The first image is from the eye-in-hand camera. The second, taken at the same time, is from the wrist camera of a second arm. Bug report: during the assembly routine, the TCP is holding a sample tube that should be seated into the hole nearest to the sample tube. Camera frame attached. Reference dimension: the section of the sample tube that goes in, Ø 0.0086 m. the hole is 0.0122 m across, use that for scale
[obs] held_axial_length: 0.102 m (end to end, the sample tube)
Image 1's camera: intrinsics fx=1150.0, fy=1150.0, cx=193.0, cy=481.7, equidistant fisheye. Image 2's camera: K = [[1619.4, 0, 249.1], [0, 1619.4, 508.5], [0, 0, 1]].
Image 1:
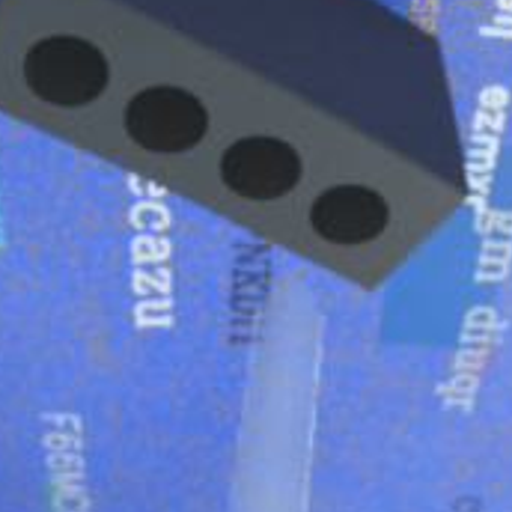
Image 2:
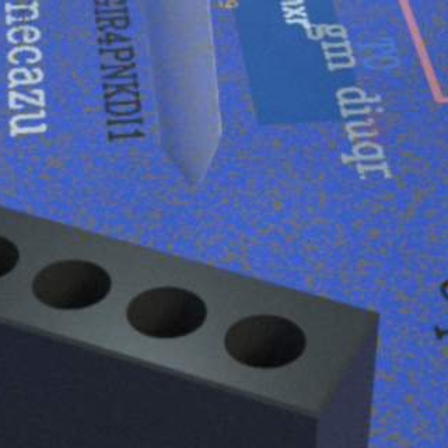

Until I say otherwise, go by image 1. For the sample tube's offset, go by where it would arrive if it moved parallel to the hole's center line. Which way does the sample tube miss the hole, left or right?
right
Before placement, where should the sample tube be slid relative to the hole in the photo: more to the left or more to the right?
It should be slid more to the left.
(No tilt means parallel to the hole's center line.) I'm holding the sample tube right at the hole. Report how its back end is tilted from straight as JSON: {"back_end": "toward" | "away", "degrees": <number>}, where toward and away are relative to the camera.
{"back_end": "away", "degrees": 3}
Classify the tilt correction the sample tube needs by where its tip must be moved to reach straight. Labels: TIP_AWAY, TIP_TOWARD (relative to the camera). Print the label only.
TIP_AWAY
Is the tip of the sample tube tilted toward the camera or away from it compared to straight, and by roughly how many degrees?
Toward the camera, 3°
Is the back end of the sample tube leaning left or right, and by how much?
Left, 5°
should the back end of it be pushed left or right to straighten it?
right
